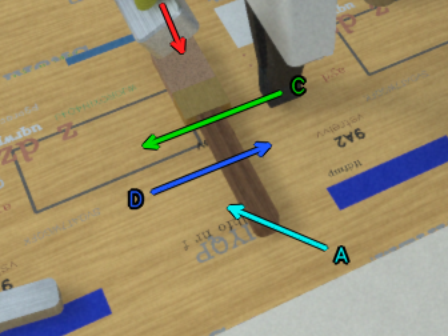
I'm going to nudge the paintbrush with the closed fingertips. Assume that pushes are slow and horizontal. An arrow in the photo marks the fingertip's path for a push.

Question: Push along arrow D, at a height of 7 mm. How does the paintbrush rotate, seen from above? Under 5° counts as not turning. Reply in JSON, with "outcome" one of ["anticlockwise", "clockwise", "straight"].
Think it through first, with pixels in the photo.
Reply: The push goes from [153, 192] to [268, 145].
In the photo, it goes mostly right.
The center of mass is at [210, 119].
The push's line passes below the center of mass.
Pushing right, below the center of mass, turns it counterclockwise.
Answer: {"outcome": "anticlockwise"}
